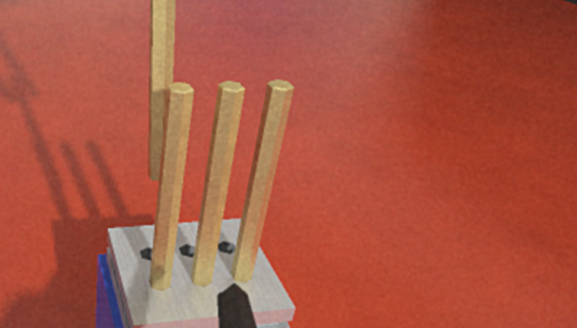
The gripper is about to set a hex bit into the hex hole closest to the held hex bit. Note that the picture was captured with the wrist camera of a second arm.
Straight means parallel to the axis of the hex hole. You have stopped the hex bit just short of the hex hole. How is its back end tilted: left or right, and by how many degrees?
Left, 4°

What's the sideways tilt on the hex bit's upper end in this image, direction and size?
Left, 4°

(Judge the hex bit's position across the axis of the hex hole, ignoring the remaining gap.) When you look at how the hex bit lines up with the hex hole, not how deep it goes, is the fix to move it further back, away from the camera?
Yes

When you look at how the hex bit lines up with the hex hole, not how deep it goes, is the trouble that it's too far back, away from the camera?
No

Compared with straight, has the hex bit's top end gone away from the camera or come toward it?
Away
